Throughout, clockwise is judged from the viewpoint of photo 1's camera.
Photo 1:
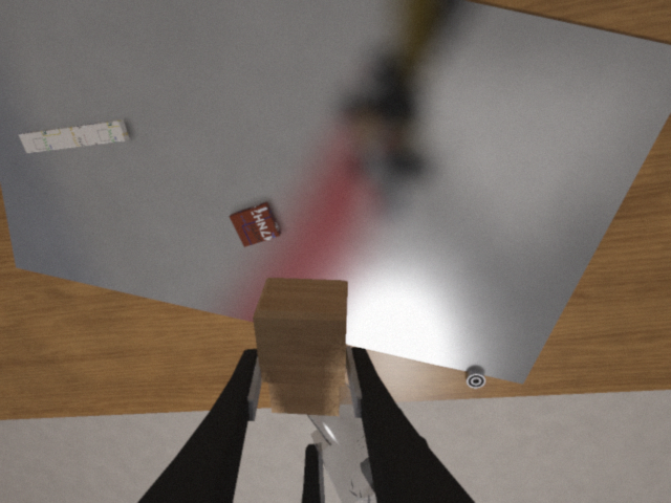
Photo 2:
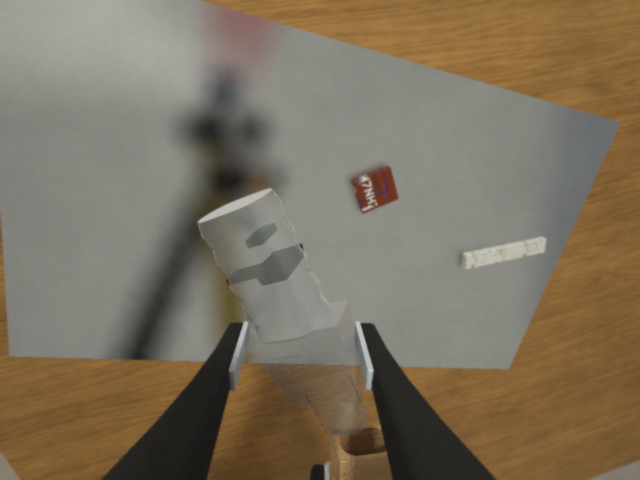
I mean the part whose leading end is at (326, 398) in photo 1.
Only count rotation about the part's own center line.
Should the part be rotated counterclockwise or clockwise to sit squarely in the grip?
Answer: clockwise
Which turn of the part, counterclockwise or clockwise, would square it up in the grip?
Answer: clockwise
